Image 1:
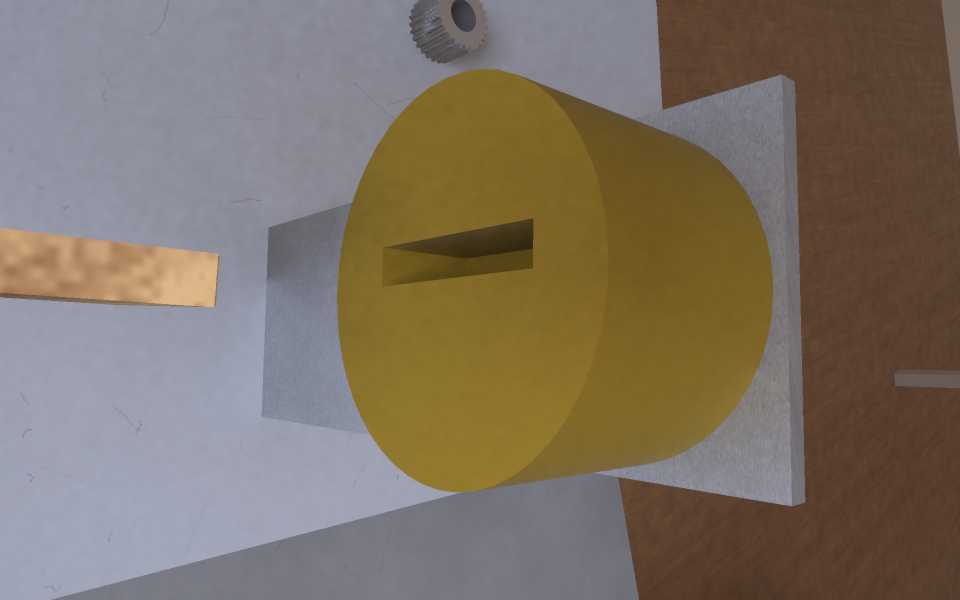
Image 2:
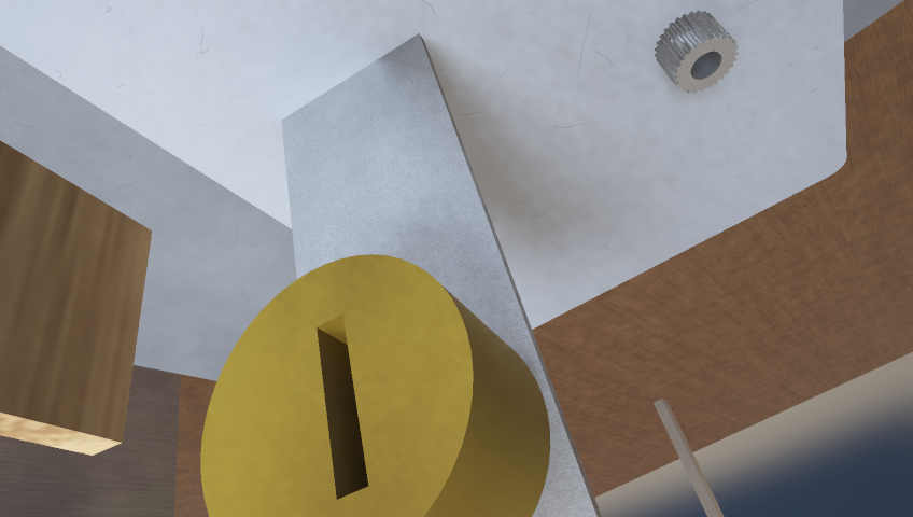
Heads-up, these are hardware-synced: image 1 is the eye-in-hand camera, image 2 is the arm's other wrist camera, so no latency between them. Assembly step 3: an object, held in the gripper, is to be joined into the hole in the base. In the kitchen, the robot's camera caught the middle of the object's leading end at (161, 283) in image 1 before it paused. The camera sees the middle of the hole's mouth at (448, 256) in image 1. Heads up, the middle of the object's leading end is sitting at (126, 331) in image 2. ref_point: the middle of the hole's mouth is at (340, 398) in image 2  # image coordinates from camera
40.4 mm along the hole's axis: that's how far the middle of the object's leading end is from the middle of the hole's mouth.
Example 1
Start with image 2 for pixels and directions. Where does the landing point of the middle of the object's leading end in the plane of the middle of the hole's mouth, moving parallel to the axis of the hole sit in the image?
(308, 405)
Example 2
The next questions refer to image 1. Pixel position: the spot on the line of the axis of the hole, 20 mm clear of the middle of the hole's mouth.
(330, 240)
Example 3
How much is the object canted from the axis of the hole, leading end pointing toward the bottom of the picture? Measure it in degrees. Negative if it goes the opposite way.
1
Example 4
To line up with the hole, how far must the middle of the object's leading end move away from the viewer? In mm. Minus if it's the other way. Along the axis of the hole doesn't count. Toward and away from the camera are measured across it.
-1
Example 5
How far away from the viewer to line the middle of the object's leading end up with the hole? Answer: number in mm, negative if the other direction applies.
-1
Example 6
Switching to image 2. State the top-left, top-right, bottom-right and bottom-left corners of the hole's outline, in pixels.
(316, 327), (342, 313), (368, 486), (336, 499)
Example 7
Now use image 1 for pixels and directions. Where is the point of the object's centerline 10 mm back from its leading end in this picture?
(60, 275)
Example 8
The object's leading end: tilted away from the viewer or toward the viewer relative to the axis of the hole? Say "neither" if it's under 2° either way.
neither
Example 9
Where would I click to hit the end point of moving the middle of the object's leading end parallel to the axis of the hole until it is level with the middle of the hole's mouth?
(441, 304)
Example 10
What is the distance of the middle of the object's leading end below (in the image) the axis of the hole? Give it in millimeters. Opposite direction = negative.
7
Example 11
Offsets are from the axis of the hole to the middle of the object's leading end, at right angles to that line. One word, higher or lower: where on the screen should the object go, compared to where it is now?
higher
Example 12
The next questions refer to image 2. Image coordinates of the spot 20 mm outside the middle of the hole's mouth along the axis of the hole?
(267, 365)
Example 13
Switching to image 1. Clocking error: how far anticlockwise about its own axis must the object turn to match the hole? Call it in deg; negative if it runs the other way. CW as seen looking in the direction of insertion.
3
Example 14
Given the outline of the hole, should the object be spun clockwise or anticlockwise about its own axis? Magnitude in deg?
anticlockwise, 3°
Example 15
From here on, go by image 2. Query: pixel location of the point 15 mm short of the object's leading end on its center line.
(19, 286)
